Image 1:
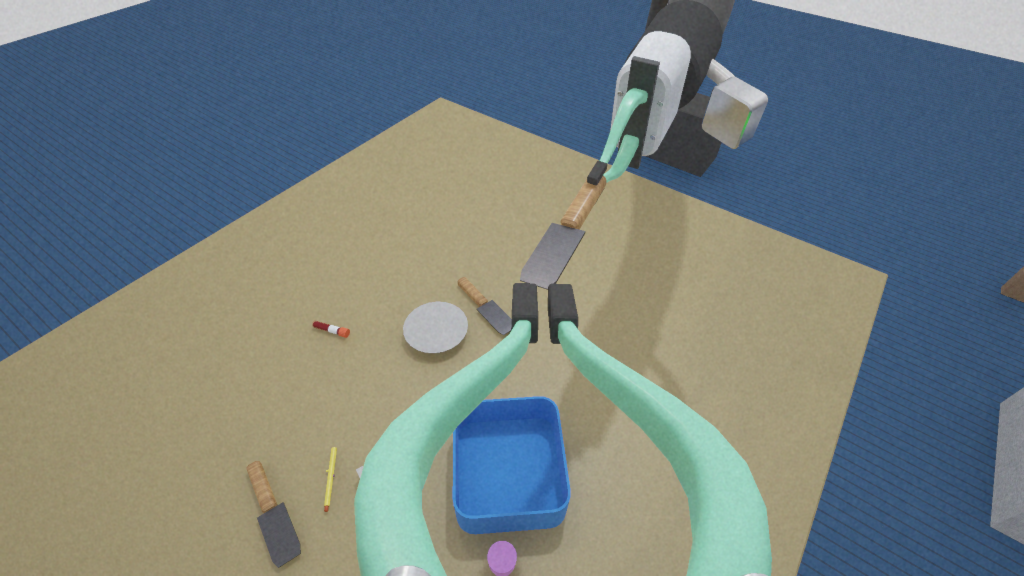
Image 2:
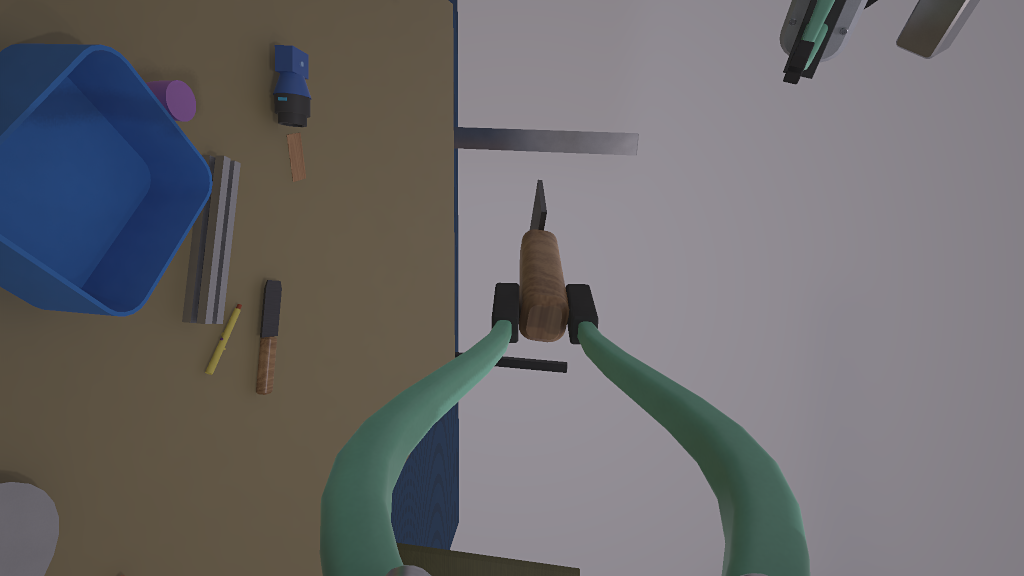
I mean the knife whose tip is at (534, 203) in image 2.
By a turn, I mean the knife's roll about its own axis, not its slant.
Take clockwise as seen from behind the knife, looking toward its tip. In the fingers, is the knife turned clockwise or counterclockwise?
Clockwise
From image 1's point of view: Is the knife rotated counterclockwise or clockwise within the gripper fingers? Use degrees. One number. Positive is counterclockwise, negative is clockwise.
7
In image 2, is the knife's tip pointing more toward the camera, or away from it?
Away
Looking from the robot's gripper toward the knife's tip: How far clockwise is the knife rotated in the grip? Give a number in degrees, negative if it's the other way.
7
